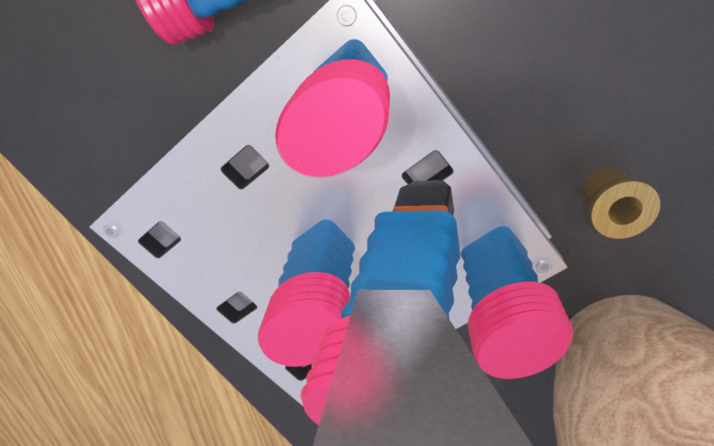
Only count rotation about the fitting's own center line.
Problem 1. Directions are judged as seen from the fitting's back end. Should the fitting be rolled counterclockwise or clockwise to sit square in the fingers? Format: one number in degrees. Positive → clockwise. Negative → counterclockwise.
9
